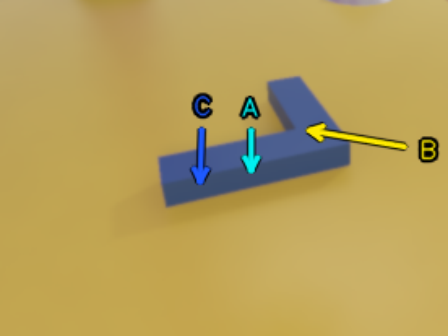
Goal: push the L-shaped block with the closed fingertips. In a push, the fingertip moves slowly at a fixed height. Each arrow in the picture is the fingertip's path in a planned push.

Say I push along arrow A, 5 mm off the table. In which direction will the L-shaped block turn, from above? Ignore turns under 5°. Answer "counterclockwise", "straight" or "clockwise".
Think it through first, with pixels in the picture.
The push goes from (251, 129) to (251, 170).
In the picture, it goes mostly down.
The center of mass is at (274, 139).
The push's line passes left of the center of mass.
Pushing down, left of the center of mass, turns it counterclockwise.
Answer: counterclockwise
